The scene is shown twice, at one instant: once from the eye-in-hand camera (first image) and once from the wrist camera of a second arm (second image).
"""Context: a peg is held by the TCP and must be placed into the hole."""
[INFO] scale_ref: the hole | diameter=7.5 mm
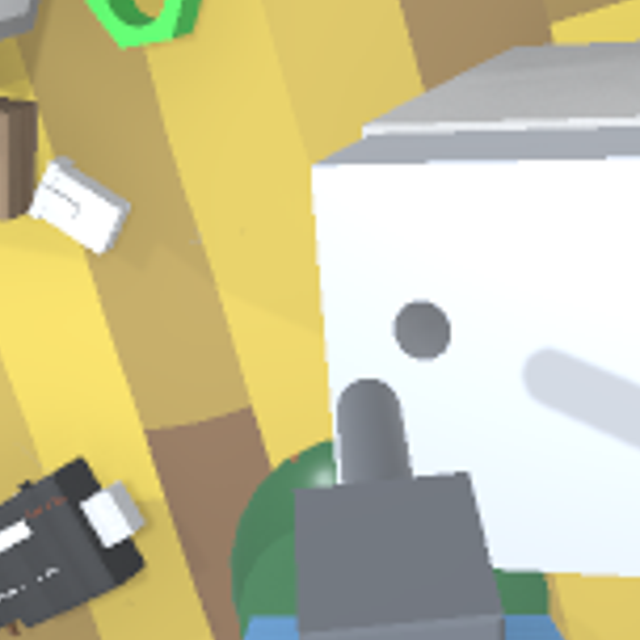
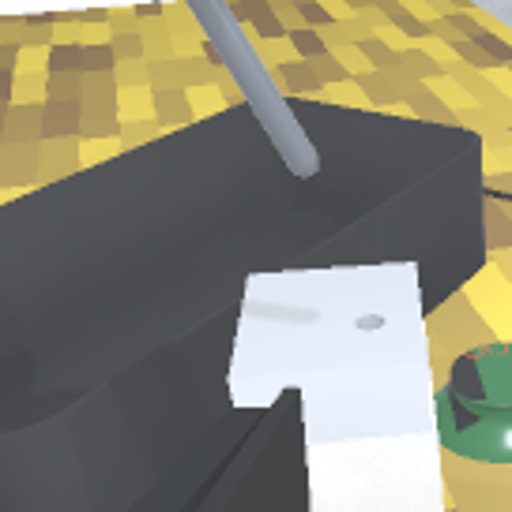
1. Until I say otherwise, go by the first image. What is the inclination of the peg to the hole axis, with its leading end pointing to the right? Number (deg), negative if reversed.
-23

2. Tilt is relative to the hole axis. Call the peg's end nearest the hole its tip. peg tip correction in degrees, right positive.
23
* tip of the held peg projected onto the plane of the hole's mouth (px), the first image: (491, 301)
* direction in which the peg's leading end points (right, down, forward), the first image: [0.02, -0.42, 0.91]
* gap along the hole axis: 41.9 mm
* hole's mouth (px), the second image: (370, 322)
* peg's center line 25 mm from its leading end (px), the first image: (377, 481)
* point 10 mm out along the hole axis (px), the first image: (394, 352)
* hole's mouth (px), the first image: (422, 330)

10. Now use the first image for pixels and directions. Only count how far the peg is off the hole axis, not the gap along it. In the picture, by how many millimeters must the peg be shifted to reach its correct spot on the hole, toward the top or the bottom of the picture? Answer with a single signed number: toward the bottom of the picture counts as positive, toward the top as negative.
+4.7 mm

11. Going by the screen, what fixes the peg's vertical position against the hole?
Bring it lower
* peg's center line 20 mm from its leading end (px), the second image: (261, 93)
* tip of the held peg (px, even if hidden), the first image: (367, 401)
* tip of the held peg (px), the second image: (311, 174)
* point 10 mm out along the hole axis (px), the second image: (366, 287)
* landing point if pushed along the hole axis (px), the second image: (333, 333)
